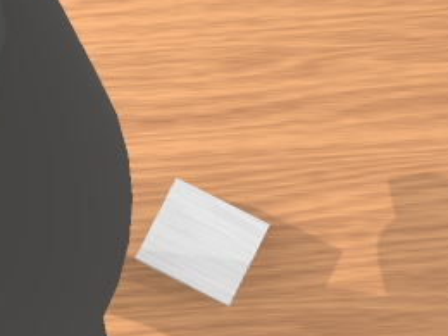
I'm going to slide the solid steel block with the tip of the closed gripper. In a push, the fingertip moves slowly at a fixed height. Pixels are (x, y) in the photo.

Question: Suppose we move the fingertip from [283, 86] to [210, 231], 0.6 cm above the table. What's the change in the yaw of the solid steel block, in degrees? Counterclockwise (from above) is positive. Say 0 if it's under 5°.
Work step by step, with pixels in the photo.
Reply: In the photo, it goes mostly down.
The center of mass is at [203, 244].
The push's line passes through the center of mass.
Pushing down, through the center of mass, slides it with almost no turn.
Answer: 0
